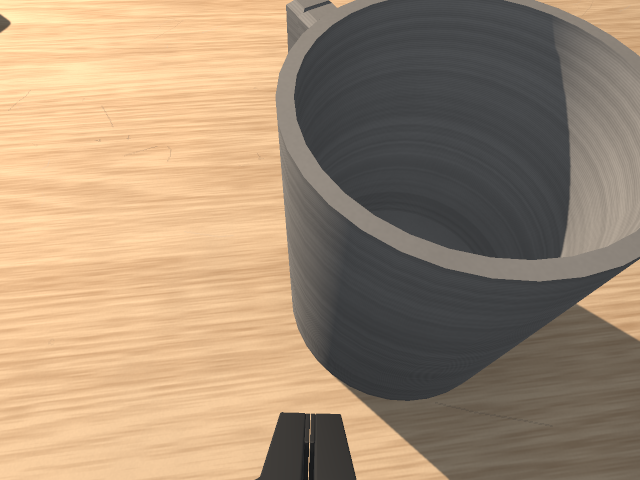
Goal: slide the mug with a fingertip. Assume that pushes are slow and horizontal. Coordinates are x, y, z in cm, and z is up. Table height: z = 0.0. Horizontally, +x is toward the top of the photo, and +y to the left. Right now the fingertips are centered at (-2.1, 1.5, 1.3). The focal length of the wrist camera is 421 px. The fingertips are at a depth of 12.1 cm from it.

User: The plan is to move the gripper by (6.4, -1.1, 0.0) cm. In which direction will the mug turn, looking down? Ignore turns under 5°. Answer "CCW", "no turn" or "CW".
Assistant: CW

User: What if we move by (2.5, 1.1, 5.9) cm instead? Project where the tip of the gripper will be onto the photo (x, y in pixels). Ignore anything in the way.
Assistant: (254, 279)

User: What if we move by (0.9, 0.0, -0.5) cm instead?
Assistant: (309, 415)

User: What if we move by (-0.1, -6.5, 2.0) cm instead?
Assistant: (569, 445)
